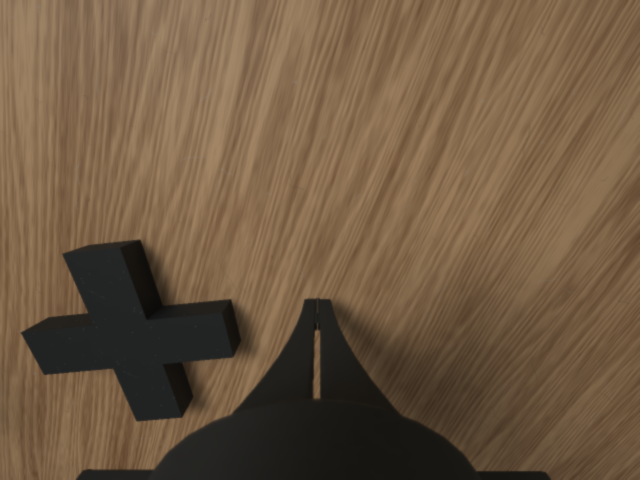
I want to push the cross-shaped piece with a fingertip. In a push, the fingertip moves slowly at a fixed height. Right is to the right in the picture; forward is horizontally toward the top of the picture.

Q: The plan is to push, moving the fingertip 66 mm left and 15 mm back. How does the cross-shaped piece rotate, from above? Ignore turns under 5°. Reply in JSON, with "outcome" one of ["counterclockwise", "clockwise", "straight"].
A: {"outcome": "straight"}

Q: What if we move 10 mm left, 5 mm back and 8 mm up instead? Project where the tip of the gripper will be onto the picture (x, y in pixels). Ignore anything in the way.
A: (298, 317)

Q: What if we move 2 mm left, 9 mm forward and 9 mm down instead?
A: (314, 279)

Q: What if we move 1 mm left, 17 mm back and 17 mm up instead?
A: (314, 350)
